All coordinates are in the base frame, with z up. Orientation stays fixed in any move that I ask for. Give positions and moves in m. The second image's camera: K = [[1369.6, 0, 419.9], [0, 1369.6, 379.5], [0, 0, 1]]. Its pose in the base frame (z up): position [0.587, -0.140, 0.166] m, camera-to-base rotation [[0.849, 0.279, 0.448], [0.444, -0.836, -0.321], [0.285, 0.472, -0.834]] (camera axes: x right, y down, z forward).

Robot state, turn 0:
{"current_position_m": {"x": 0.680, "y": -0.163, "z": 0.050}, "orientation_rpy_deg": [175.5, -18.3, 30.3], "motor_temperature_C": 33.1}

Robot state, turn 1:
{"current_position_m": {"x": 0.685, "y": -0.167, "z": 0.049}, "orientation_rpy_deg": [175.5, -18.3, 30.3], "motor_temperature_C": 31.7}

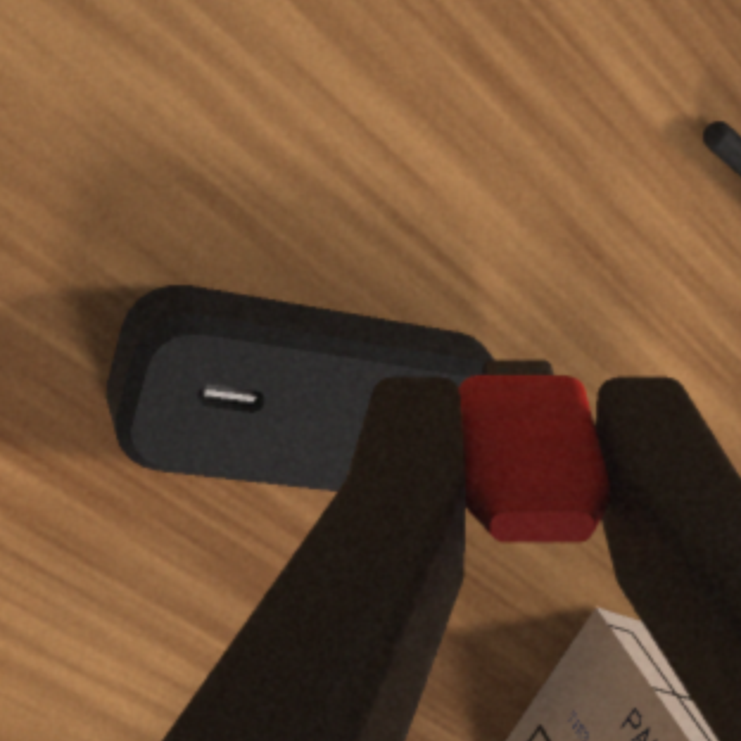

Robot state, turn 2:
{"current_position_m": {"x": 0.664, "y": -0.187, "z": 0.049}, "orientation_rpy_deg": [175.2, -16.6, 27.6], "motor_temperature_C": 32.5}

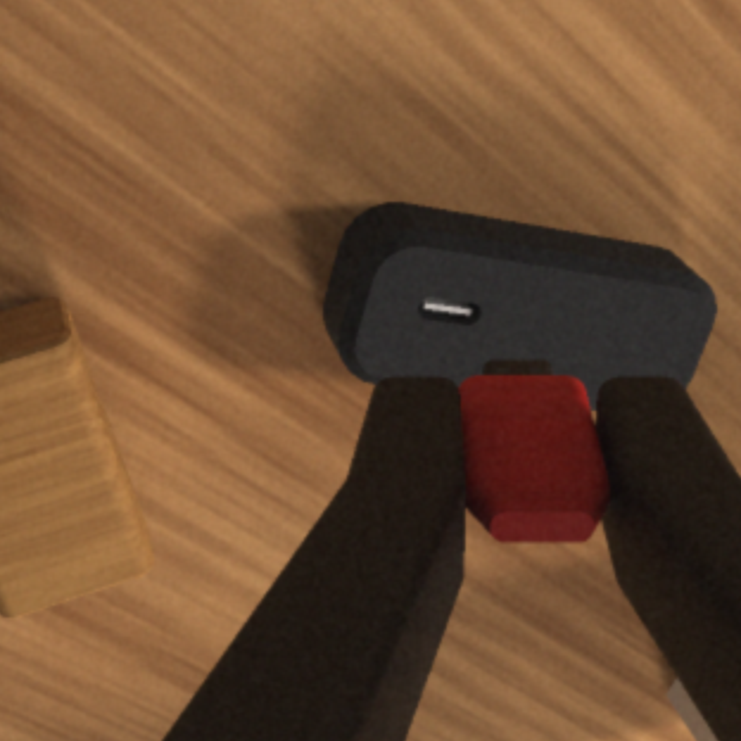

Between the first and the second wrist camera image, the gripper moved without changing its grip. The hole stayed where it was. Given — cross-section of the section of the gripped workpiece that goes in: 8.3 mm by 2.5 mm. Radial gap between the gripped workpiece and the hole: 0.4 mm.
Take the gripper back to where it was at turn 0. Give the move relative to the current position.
{"x": 0.016, "y": 0.024, "z": 0.001}

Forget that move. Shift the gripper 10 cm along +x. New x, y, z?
{"x": 0.764, "y": -0.187, "z": 0.049}
